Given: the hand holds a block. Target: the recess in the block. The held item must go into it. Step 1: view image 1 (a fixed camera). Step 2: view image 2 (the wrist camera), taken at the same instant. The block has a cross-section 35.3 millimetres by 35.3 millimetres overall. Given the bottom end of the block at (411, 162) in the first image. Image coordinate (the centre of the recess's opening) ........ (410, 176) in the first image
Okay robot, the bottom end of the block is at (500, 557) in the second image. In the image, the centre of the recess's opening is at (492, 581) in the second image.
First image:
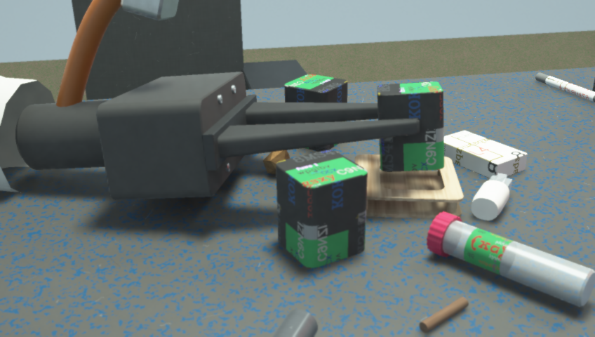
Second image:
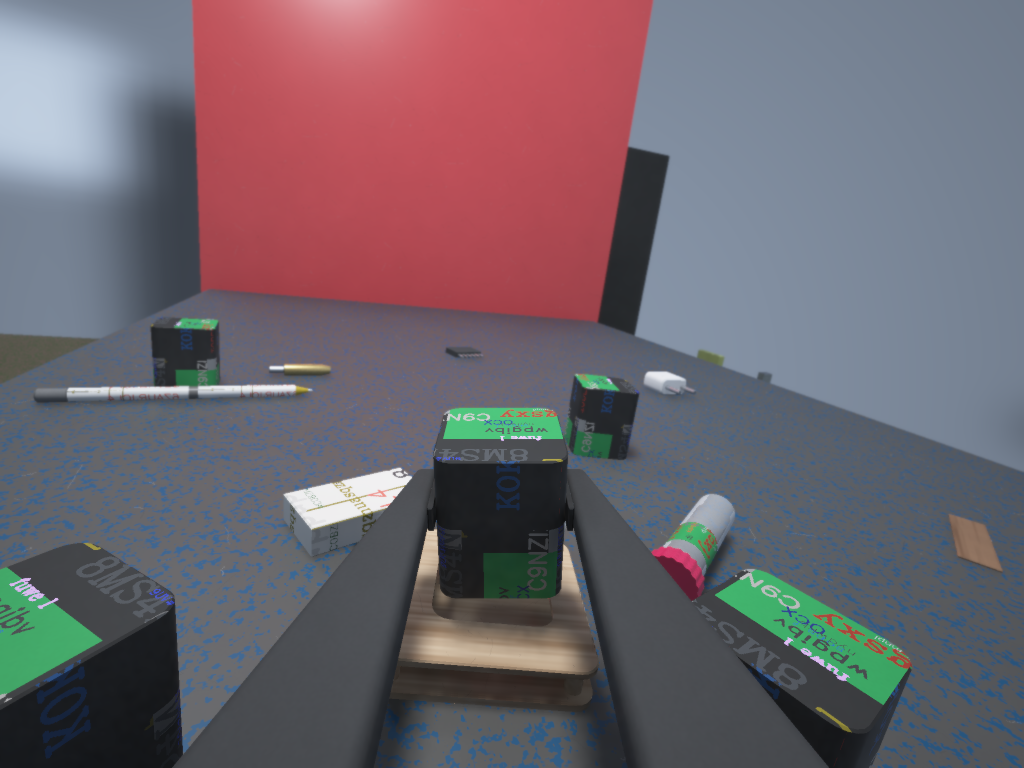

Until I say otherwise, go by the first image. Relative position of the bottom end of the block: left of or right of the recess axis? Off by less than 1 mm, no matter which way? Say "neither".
neither
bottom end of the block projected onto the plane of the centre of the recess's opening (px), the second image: (496, 583)
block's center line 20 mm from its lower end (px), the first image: (410, 128)
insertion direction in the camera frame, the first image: [0.01, 0.91, 0.40]
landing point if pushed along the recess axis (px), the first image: (410, 177)
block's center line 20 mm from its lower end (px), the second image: (500, 502)
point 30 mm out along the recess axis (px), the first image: (414, 128)
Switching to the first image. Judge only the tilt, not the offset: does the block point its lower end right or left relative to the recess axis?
right
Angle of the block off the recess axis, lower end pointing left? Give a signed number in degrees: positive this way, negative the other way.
-5
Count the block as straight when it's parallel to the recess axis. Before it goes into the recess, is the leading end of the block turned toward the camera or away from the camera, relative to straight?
toward
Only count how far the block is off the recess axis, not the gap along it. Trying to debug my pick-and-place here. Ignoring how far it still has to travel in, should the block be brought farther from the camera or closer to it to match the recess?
Farther
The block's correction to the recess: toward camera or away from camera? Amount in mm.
Away from camera, 1 mm.
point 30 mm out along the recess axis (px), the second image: (504, 497)
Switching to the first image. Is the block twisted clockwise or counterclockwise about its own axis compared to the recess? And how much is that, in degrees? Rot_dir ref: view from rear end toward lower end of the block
1° clockwise
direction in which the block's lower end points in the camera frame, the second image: [0.00, 0.94, 0.33]
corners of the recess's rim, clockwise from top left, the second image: (441, 543), (542, 552), (556, 628), (429, 617)
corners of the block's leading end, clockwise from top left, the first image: (381, 155), (438, 153), (444, 169), (381, 172)
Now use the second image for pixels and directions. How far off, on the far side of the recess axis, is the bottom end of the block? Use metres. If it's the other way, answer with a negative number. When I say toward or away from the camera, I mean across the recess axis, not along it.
0.000
